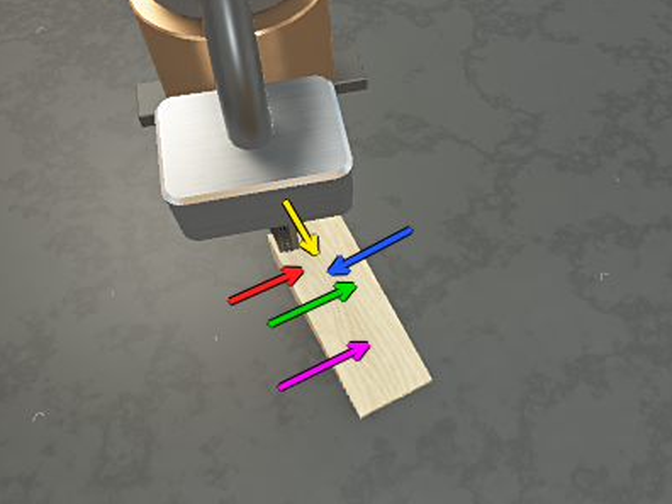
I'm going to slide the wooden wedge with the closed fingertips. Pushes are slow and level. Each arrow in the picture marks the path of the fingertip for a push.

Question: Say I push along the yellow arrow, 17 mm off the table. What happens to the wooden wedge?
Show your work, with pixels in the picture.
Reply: The push goes from (285, 202) to (315, 252).
In the picture, it goes mostly down.
The center of mass is at (335, 289). Projected to the push's height, it's at (334, 281).
The push's line passes through the center of mass.
Pushing down, through the center of mass, slides it with almost no turn.
Answer: It slides along with almost no turn.
